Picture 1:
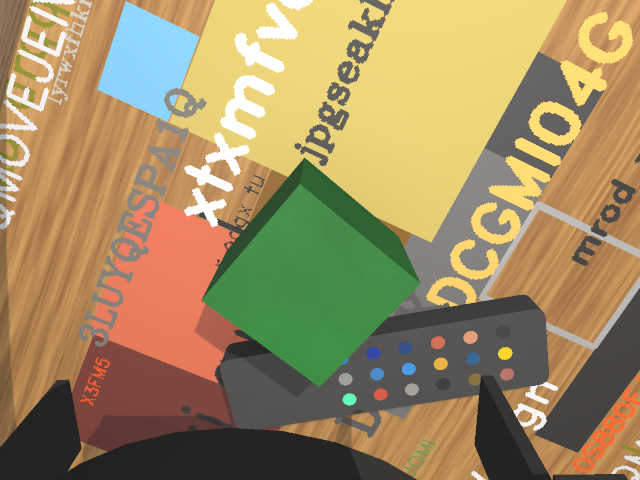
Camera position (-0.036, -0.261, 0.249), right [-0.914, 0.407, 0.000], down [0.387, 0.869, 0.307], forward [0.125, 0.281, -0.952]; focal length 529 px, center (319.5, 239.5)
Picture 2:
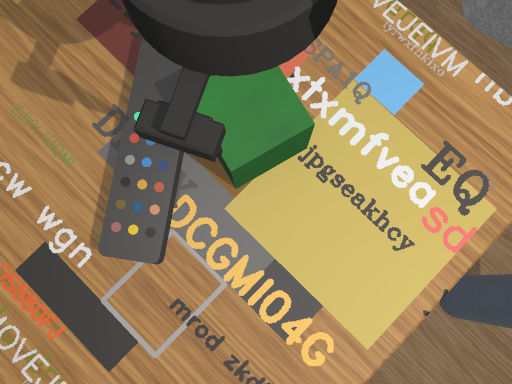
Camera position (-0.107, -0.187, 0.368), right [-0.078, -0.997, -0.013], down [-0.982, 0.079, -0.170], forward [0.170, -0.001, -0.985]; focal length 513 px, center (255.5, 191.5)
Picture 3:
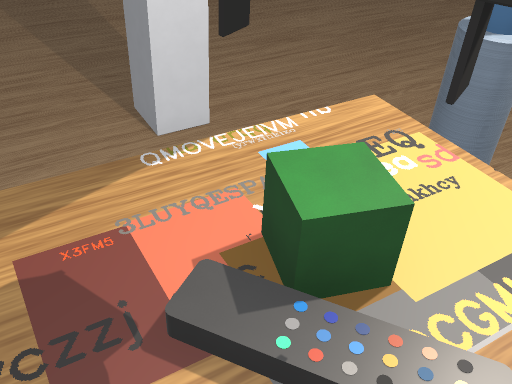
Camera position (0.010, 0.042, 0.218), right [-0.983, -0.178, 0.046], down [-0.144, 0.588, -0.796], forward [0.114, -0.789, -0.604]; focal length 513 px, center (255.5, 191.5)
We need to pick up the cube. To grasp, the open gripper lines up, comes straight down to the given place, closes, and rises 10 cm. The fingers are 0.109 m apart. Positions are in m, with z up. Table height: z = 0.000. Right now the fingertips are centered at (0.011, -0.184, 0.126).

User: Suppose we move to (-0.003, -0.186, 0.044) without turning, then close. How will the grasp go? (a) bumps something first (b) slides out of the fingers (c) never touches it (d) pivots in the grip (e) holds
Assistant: e
